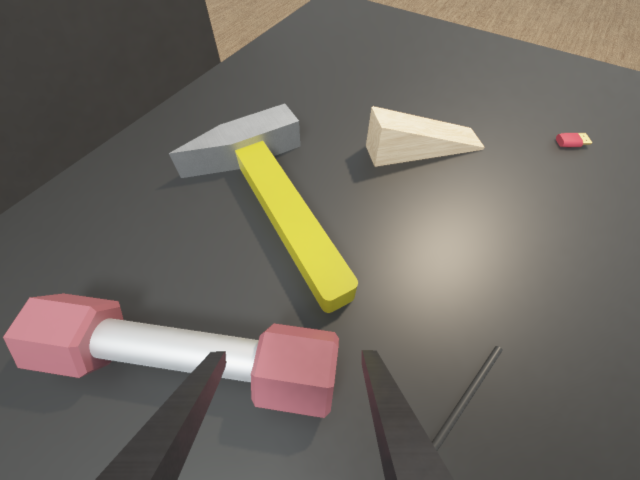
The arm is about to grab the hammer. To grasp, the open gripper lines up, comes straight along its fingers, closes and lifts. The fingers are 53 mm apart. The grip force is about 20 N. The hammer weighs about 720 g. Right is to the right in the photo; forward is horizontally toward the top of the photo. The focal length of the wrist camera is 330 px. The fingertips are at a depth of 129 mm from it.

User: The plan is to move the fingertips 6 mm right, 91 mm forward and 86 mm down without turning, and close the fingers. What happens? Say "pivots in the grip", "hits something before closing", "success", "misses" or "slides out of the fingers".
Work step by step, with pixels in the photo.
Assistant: Open fingertips: (279, 262) and (348, 261)
Their height above the table: 8 mm
Way in: a finger hits the hammer at (353, 274).
Answer: hits something before closing

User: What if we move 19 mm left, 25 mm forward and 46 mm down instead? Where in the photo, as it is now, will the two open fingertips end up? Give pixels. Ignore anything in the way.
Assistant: (218, 331) and (314, 331)

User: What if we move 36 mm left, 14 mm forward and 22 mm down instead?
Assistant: (166, 338) and (278, 338)

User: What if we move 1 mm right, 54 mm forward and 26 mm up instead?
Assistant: (233, 206) and (361, 206)

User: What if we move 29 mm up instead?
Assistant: (204, 334) and (371, 333)
